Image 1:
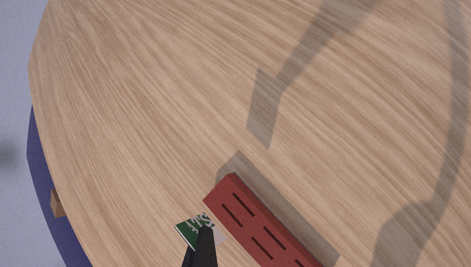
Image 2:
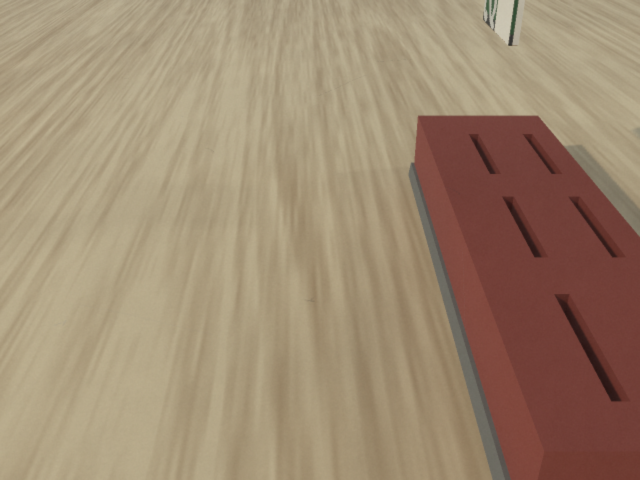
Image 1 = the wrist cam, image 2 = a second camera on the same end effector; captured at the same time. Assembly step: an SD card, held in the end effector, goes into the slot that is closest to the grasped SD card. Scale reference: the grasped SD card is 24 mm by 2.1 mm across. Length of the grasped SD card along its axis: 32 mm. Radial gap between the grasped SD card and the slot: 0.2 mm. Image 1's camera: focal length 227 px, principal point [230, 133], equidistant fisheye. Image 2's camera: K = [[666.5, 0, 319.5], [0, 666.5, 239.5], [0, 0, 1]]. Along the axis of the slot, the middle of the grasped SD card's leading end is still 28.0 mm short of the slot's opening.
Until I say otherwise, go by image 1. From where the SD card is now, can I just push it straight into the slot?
Yes. It's lined up and straight, so slide it straight in.
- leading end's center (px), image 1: [214, 226]
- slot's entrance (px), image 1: [232, 215]
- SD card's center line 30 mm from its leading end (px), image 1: [189, 241]
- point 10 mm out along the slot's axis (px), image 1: [226, 218]
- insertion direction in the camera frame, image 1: [0.42, 0.05, 0.90]
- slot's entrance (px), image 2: [483, 152]
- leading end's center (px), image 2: [499, 32]
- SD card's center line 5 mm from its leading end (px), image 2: [502, 8]
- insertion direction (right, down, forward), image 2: [0.00, 0.87, 0.50]
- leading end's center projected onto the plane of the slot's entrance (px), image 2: [483, 152]
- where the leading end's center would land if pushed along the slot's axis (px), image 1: [231, 215]
